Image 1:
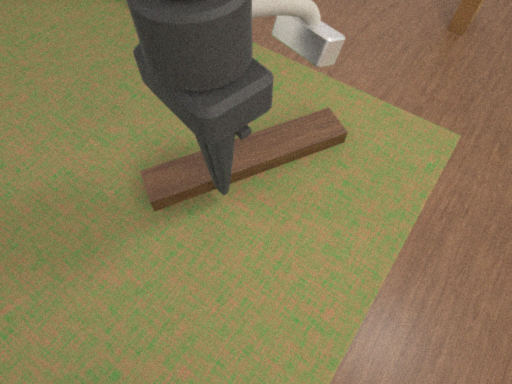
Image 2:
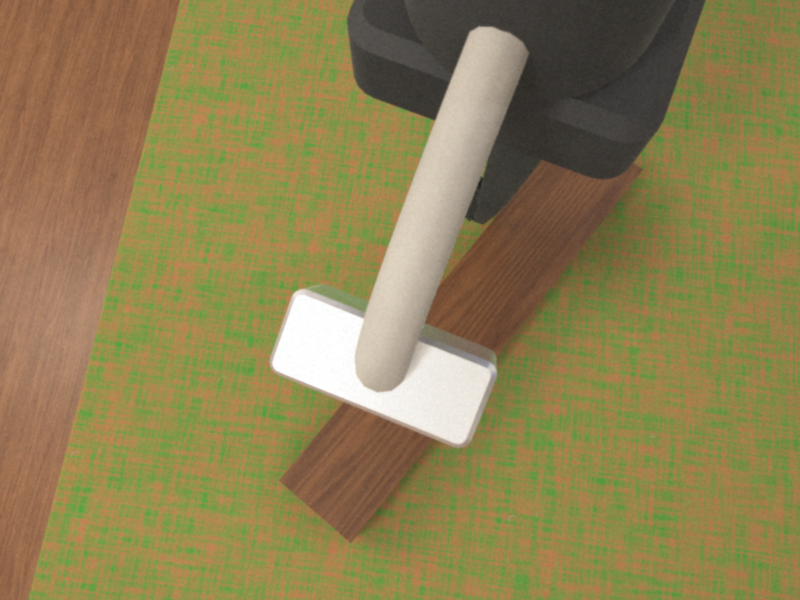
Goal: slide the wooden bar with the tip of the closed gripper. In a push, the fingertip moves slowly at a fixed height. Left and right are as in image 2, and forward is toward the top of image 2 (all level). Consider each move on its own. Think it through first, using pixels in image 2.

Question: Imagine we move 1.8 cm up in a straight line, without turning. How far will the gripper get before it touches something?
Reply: Path of the gripper's tip: (471, 214) to (475, 200)
Height above the table: 1.2 cm to 3.0 cm
Nothing is in the way.
Answer: All the way

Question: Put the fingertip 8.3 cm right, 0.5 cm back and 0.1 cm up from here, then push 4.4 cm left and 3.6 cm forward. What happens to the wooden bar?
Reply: Center of mass: (469, 320)
Path: (643, 223) to (548, 155)
Looking along the push, its line passes 9.0 cm right of the center of mass.
Pushing on the right turns it counterclockwise.
Answer: It slides, and turns counterclockwise by about 20° (seen from above).

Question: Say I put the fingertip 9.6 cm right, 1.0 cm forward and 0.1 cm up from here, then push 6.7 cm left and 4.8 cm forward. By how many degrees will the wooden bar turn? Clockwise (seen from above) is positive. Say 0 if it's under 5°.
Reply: Center of mass: (469, 320)
Path: (668, 194) to (526, 107)
Looking along the push, its line passes 10.7 cm right of the center of mass.
Pushing on the right turns it counterclockwise.
Answer: -27
